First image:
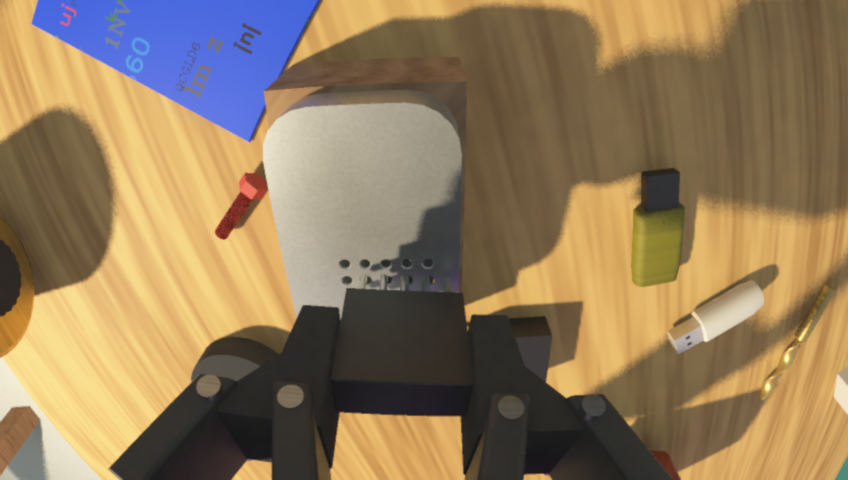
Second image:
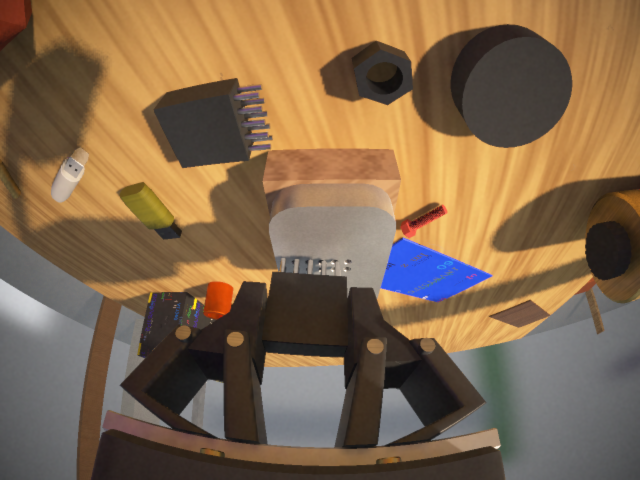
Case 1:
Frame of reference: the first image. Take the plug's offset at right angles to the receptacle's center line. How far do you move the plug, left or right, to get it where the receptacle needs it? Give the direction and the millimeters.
4.7 mm left
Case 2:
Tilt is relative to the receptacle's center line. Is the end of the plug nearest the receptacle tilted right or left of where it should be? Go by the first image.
left
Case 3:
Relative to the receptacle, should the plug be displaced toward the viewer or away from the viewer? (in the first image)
Toward the viewer
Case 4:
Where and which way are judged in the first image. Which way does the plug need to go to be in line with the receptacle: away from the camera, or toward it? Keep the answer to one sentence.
It needs to go toward the camera.
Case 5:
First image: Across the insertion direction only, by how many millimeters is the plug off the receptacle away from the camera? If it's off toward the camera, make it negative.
+2.3 mm
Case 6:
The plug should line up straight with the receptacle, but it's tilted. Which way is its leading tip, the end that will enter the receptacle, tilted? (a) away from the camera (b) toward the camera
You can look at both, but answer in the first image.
b
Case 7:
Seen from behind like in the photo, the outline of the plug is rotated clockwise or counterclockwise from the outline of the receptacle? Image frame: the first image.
clockwise
